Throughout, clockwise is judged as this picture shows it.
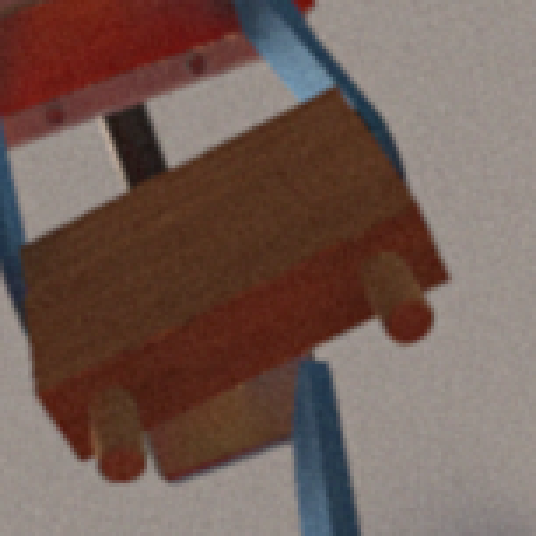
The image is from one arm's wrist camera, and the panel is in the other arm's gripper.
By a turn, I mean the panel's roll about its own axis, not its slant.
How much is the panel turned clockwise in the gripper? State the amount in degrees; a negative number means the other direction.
-10

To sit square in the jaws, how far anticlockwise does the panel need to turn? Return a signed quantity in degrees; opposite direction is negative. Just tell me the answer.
-10
